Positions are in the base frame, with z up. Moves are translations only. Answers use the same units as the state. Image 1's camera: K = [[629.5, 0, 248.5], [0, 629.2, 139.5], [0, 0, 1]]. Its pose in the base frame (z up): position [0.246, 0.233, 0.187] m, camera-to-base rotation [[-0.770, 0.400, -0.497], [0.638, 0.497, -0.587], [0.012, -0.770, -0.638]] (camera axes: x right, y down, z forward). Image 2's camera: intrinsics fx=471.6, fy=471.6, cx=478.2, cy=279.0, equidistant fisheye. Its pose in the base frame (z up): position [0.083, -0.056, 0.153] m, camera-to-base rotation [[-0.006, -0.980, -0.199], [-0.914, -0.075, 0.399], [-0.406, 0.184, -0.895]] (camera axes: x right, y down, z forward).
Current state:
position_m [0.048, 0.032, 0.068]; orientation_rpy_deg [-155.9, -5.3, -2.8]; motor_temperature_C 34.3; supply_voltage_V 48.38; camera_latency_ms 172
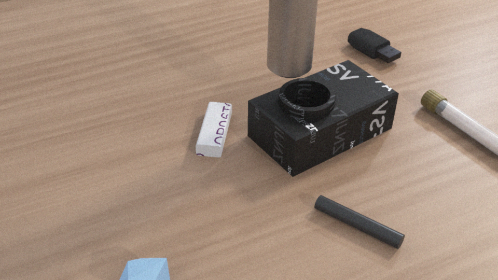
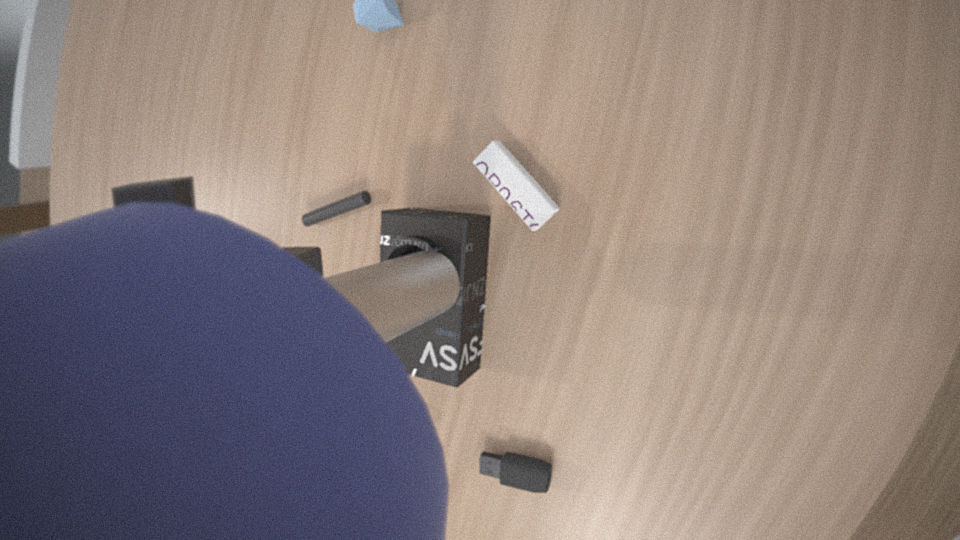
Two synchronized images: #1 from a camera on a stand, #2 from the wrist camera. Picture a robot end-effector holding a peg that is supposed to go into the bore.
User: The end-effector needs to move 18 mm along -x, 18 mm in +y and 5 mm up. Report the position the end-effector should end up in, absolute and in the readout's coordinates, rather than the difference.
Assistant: [0.030, 0.050, 0.073]
